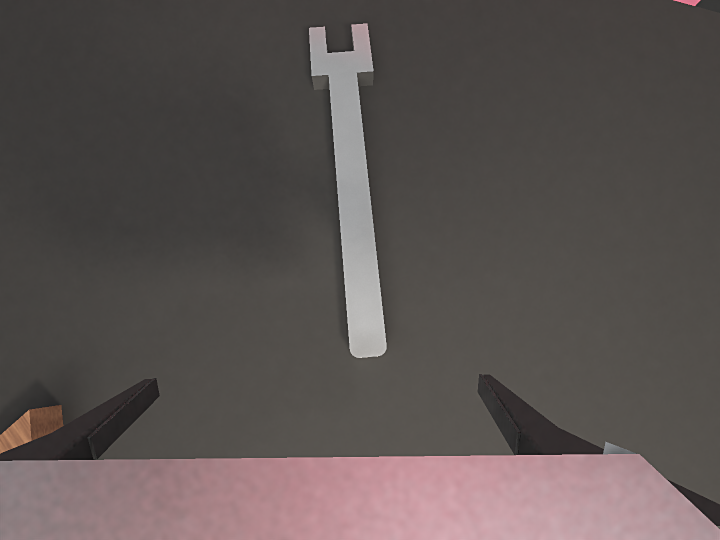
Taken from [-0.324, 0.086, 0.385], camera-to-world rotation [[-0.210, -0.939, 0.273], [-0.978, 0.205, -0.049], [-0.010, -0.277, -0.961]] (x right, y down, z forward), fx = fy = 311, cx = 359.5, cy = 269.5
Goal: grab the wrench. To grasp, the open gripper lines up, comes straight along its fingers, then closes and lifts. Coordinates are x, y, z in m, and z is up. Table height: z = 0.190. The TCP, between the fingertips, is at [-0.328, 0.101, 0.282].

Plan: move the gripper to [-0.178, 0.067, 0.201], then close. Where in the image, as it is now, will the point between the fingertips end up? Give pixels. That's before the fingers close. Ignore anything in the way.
[344, 141]

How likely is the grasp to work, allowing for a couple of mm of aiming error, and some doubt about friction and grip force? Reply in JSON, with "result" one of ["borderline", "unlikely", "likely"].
{"result": "borderline"}

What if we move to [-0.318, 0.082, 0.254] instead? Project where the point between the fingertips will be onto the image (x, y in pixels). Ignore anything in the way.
[370, 343]
